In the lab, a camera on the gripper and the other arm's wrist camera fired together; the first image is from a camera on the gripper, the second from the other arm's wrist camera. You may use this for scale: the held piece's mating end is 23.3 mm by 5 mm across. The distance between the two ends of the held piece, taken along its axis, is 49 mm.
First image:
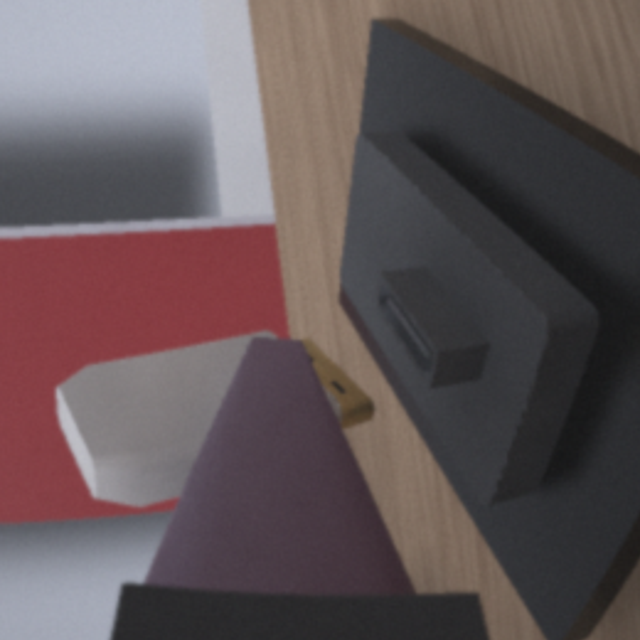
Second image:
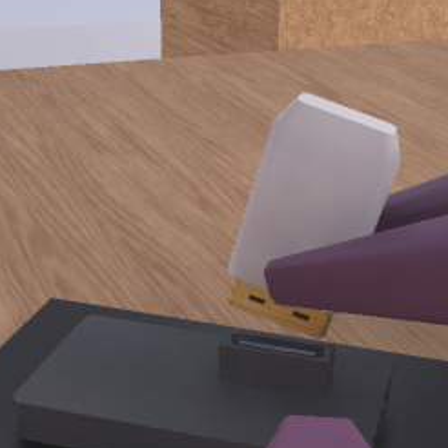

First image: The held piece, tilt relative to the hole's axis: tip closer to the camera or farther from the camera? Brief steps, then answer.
If it were straight, the held piece would be seen about 71° from end-on
It's seen about 58° from end-on
Its back end leans 71 - 58 = 13° closer to the camera, so its tip points farther from the camera
=> farther
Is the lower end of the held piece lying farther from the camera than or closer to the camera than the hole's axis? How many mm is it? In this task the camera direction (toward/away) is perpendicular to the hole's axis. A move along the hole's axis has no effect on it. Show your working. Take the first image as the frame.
The first image: tip at [337, 377], hole at [403, 327]
The second image: tip at [276, 317], hole at [277, 345]
Let g be the gap along the axis, d the offset away from the first image's camera, and s the offset downward in the first image
s ≈ 7.5 mm
In the first image it looks 13.0 mm out along the axis: 0.91 g + 0.41 d - 0.01 s = 13.0
In the second image it looks -0.5 mm across the axis (right is positive): -0.89 d + 0.45 s = -0.5
Solving: g = 12.4 mm, d = 4.4 mm
=> 4.4 mm farther
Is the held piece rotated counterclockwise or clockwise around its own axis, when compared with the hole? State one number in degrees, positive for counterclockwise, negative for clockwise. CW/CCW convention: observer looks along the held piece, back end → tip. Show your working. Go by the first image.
Across its tip, its midline runs from [335, 388] to [339, 366]
Matched to the hole, that would run from [335, 387] to [340, 366]
So it's rolled about 2° counterclockwise
=> 2
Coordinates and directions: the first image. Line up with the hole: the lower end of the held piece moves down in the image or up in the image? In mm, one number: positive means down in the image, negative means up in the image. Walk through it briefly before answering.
Tip at [337, 377], hole at [403, 327]
Gap along the axis ≈ 12.4 mm
Pushed straight in, it lands at [399, 368]
Its miss has a component of 40.1 px down in the image
Scale that way ≈ 5.33 px/mm
Offset = 40.1 / 5.33 = 7.5 mm
=> -7.5
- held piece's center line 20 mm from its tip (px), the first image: [240, 403]
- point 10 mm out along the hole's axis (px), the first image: [353, 333]
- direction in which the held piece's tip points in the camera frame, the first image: [0.87, -0.08, 0.49]
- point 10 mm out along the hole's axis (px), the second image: [278, 308]
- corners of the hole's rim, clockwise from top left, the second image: [232, 331], [328, 347], [324, 359], [225, 343]
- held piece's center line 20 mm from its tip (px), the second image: [303, 239]
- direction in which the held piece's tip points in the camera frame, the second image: [-0.30, 0.84, 0.44]
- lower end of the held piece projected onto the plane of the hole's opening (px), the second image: [274, 364]
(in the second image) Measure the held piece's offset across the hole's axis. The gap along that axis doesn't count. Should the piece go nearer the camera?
No
